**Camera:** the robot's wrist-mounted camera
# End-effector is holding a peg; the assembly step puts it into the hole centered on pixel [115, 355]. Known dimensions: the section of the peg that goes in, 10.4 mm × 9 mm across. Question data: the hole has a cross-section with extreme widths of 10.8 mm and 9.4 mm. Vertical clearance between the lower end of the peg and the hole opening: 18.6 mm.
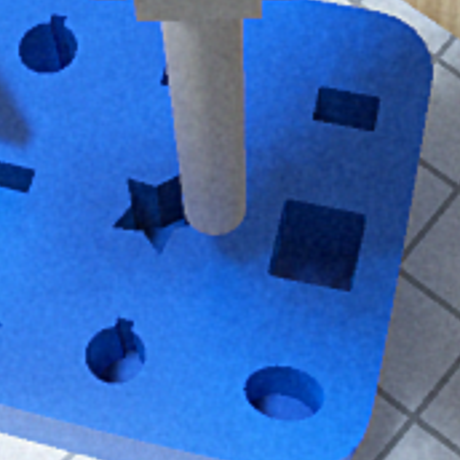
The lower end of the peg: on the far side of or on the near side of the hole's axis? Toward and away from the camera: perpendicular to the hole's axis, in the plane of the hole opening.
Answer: far side

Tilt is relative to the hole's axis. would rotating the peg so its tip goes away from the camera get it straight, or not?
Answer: yes

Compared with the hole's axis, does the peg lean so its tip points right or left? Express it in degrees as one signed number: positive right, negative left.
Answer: 0

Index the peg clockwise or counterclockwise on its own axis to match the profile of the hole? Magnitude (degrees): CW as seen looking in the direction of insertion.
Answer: clockwise, 14°

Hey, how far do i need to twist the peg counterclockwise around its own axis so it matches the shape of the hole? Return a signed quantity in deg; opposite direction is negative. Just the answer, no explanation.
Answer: -14
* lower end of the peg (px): [215, 206]
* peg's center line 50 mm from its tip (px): [202, 18]
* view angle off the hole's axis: 16°
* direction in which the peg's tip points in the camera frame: [0.04, 0.61, 0.79]
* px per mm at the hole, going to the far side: 6.1
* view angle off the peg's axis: 24°
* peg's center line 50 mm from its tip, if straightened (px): [208, 32]
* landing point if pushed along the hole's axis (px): [217, 250]
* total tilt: 2°
